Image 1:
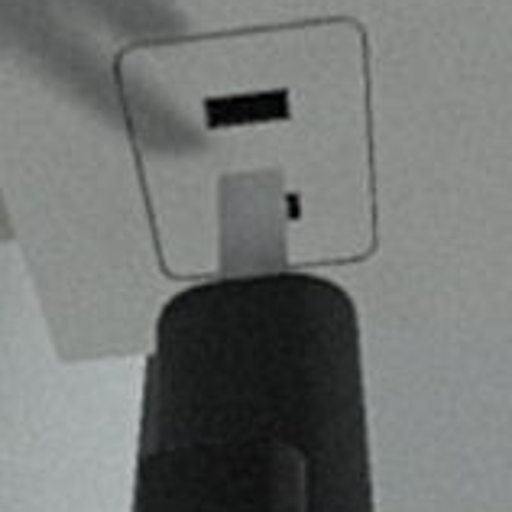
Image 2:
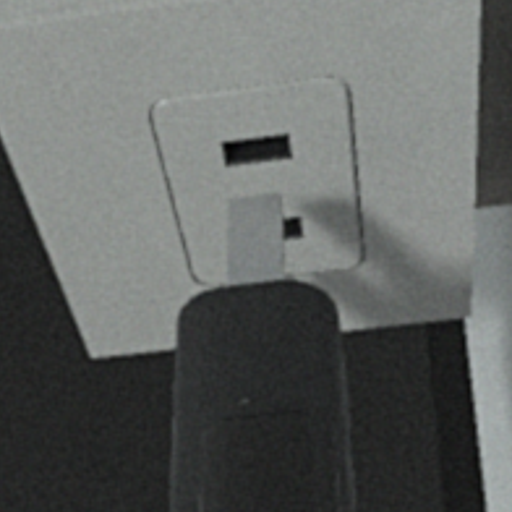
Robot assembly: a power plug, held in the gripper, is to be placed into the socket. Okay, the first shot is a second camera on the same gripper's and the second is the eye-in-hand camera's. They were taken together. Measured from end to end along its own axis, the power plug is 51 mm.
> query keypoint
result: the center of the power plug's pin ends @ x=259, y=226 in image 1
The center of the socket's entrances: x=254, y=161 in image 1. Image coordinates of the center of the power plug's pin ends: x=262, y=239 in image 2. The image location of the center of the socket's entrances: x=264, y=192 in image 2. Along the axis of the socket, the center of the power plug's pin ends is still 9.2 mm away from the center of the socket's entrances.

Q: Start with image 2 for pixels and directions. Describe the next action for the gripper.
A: It's lined up and straight, so push it straight in.
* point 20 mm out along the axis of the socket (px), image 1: x=259, y=301
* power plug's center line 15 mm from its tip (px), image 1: x=262, y=336
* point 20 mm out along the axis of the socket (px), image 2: x=266, y=305
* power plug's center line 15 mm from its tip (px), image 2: x=264, y=329
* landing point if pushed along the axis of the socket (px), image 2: x=262, y=189
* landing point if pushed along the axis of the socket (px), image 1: x=256, y=165
